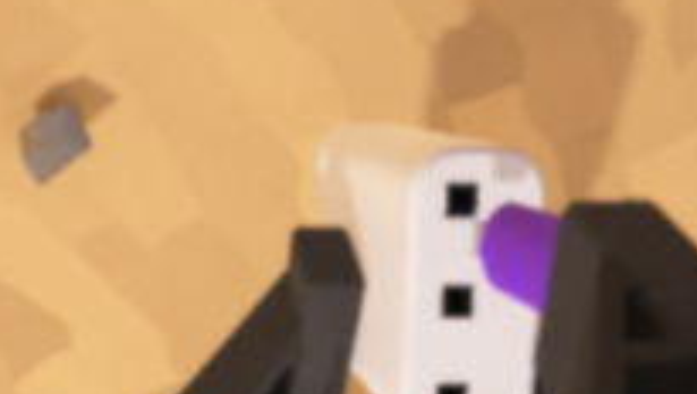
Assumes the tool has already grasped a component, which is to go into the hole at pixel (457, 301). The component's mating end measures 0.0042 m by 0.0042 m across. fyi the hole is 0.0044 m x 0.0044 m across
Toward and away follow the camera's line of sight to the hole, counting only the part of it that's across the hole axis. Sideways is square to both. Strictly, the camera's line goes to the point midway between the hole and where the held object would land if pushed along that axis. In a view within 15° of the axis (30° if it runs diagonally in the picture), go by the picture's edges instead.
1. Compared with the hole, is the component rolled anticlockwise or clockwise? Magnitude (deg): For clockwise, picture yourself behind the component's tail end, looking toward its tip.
Unclear from this view: somewhere between 12.0° clockwise and 16.0° anticlockwise. A closer look or another angle would help.
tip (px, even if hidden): x=485, y=237
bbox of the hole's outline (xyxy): [440, 284, 473, 318]
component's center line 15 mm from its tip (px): x=533, y=257
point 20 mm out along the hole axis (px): x=514, y=336
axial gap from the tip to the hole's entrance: 6.6 mm
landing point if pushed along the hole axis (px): x=467, y=229
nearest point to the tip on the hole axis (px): x=474, y=312
